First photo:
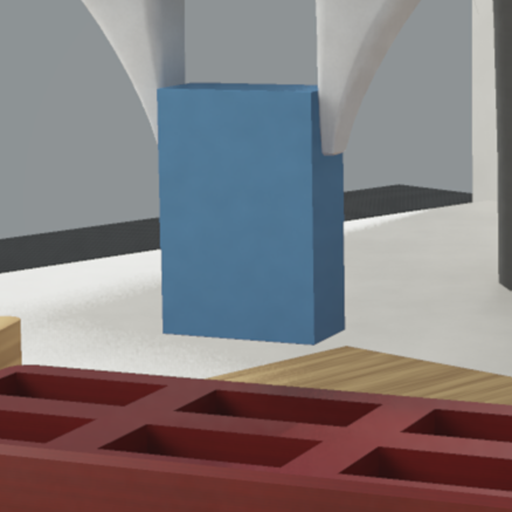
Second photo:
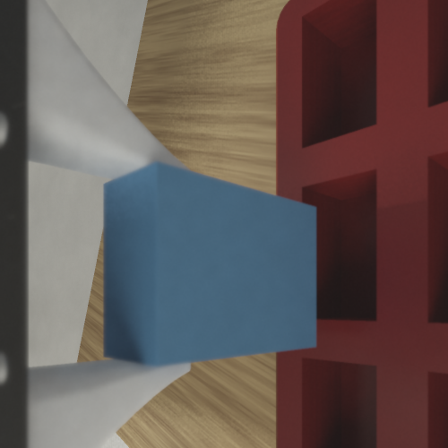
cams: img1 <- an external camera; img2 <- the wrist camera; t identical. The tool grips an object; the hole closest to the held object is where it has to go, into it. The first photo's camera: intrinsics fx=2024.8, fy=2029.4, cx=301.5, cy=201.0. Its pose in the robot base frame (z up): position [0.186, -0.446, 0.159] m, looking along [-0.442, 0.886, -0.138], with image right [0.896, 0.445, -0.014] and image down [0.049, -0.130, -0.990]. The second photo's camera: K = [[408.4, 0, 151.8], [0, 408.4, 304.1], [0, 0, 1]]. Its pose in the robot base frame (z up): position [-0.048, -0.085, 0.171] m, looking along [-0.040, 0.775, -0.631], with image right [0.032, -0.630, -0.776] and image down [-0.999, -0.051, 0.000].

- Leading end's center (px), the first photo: (254, 332)
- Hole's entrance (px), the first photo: (278, 407)
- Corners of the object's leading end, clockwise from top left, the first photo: (162, 334), (197, 319), (345, 330), (314, 345)
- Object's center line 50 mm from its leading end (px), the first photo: (250, 129)
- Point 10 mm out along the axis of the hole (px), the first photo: (277, 367)
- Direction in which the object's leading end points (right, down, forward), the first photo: [0.01, 0.99, 0.14]
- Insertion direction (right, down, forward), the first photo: [0.01, 0.99, 0.14]
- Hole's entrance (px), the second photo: (336, 249)
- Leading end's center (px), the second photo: (286, 278)
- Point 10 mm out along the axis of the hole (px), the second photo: (320, 246)
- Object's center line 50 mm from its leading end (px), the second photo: (164, 270)
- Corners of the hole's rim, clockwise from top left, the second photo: (302, 187), (376, 168), (376, 321), (302, 319)
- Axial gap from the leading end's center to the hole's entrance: 16.5 mm
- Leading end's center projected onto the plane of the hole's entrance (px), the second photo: (314, 280)
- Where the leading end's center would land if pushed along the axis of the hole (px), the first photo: (255, 397)
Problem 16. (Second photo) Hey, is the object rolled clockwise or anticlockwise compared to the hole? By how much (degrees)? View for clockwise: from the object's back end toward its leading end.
0 degrees
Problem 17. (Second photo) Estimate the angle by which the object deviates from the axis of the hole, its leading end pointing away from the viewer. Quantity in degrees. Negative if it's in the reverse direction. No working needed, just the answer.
0
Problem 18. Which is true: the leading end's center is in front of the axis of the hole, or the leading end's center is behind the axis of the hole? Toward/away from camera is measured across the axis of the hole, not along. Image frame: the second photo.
Behind
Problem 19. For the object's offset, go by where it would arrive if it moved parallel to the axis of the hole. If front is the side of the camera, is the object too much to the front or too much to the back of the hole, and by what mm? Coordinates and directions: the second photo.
Too much to the back, 5.6 mm.
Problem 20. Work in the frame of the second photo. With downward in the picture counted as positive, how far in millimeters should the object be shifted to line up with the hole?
-10.9 mm
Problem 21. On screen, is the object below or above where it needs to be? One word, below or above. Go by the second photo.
below
